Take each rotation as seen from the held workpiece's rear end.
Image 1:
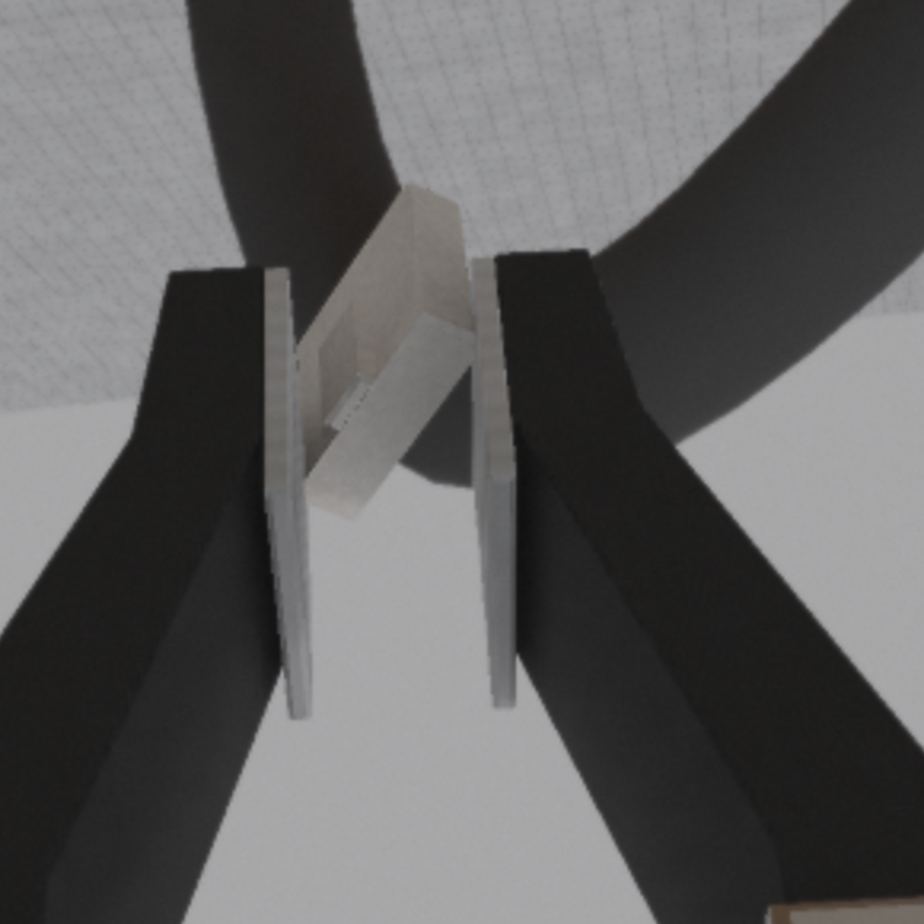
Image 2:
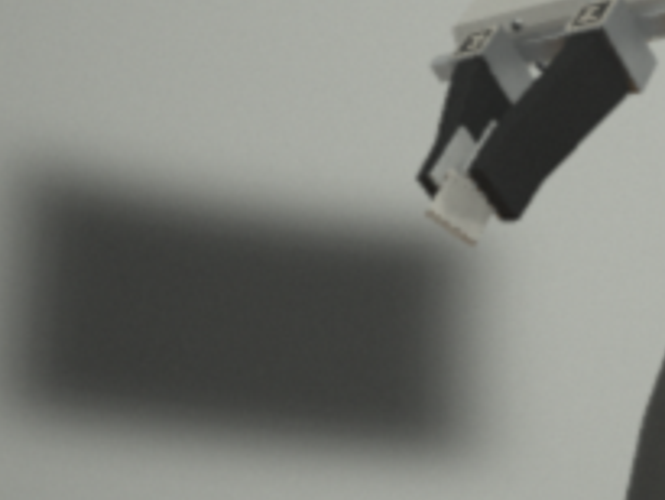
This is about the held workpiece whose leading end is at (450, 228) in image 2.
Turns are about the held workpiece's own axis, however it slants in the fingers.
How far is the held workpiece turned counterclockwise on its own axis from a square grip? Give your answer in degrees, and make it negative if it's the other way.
-32
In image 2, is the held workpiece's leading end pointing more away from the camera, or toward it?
toward
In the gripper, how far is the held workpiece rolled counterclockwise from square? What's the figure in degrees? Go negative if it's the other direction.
-32
